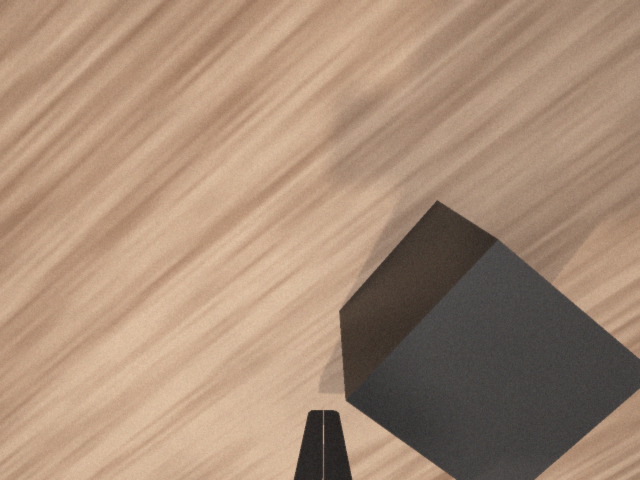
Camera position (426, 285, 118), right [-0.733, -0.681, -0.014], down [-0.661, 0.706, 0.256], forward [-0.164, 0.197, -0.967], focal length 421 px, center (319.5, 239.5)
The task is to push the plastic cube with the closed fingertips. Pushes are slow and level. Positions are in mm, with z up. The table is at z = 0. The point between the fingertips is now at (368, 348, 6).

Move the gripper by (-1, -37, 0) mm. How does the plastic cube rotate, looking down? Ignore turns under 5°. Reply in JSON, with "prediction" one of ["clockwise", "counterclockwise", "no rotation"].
{"prediction": "no rotation"}
